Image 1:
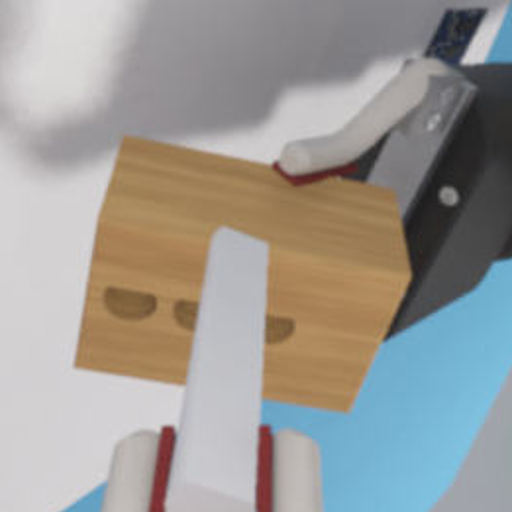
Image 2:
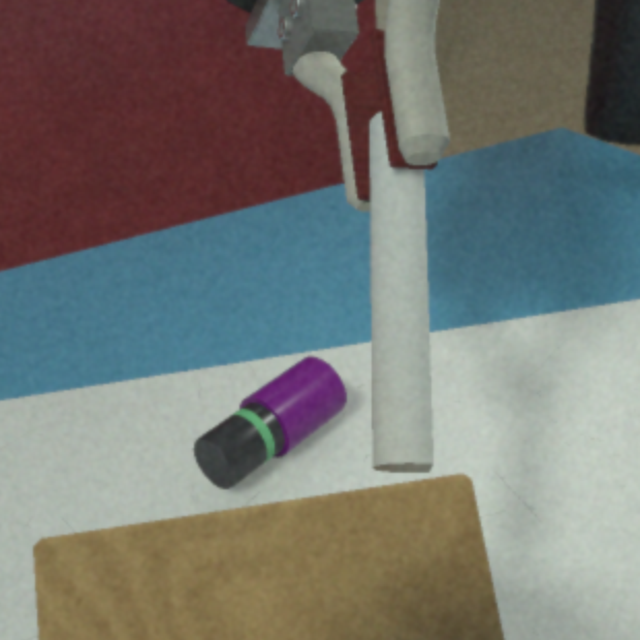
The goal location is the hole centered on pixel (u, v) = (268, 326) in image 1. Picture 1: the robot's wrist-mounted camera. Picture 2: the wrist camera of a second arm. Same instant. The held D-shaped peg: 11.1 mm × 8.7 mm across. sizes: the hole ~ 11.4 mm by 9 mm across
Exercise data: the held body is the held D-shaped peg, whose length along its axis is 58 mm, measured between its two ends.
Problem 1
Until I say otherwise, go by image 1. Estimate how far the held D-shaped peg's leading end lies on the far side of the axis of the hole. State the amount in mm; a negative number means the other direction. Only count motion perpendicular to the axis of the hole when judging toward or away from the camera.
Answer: -24.4
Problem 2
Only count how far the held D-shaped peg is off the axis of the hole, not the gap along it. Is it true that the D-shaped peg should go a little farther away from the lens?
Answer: Yes
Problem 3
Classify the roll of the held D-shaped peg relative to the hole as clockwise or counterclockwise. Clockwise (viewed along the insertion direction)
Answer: Clockwise
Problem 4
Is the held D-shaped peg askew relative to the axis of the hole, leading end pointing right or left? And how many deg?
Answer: Right, 0.8 degrees
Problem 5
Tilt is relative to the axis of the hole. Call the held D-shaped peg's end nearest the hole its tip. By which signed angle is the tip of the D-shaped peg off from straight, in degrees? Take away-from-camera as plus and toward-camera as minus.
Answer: +10.4°
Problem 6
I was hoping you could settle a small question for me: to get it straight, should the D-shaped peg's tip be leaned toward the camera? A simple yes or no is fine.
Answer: Yes
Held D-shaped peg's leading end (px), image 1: (239, 247)
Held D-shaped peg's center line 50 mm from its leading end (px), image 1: (216, 455)
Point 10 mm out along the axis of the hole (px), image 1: (267, 365)
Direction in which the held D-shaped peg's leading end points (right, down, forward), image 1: [0.01, -0.35, 0.94]
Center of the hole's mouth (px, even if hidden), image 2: (264, 510)
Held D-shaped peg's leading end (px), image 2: (410, 468)
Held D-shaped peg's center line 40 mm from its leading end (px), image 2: (404, 221)
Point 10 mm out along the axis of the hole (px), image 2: (254, 433)
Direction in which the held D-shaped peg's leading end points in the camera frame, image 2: [-0.02, 0.94, -0.33]
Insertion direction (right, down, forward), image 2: [0.15, 0.95, -0.27]
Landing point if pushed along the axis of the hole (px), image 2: (413, 489)
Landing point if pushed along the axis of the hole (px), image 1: (239, 237)
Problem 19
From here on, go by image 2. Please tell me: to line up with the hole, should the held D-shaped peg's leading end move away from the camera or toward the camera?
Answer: Toward
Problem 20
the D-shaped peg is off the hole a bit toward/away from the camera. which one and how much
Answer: away, 14.3 mm
